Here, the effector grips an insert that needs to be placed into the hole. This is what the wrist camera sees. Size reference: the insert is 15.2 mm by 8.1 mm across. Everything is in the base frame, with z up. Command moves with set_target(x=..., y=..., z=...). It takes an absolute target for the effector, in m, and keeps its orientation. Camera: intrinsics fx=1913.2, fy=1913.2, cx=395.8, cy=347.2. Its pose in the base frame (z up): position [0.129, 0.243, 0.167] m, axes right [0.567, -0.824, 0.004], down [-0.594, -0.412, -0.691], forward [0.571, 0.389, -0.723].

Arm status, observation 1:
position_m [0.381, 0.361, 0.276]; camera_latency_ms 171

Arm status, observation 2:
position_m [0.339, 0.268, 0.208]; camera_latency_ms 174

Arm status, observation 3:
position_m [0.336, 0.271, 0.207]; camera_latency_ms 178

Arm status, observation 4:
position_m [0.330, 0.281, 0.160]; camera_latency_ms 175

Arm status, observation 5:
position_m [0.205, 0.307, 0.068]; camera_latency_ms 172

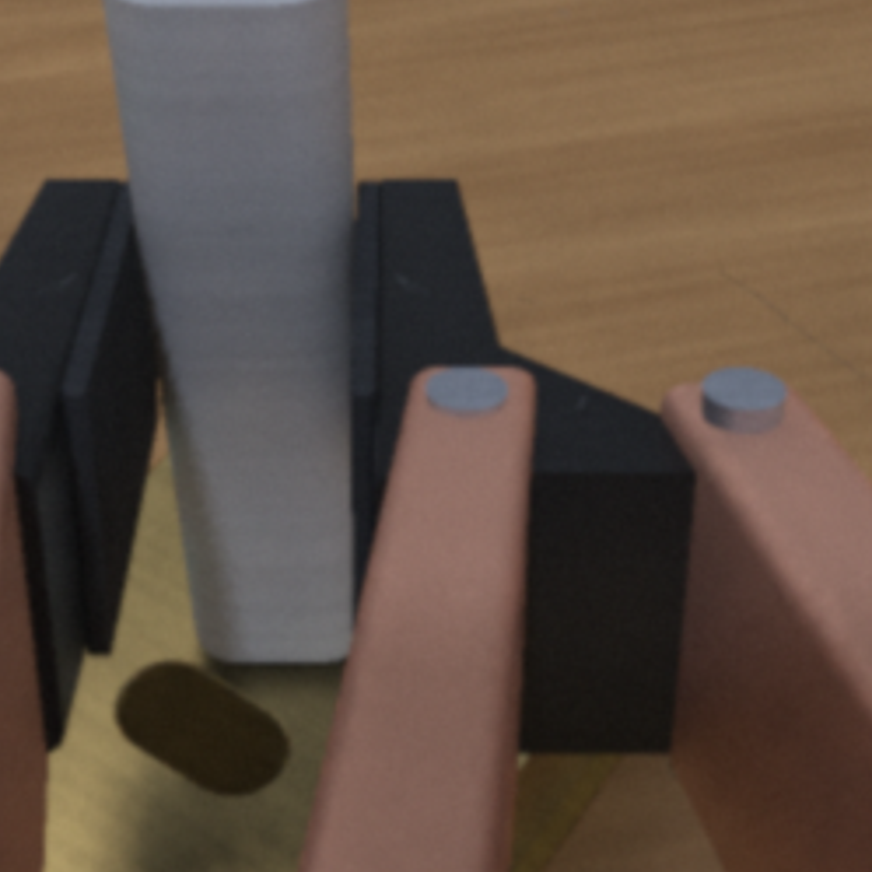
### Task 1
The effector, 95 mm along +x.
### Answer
set_target(x=0.300, y=0.307, z=0.068)
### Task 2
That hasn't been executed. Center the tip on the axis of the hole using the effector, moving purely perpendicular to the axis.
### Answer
set_target(x=0.194, y=0.307, z=0.068)
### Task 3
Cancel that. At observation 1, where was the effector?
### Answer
[0.381, 0.361, 0.276]
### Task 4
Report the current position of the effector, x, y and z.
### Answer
[0.205, 0.307, 0.068]
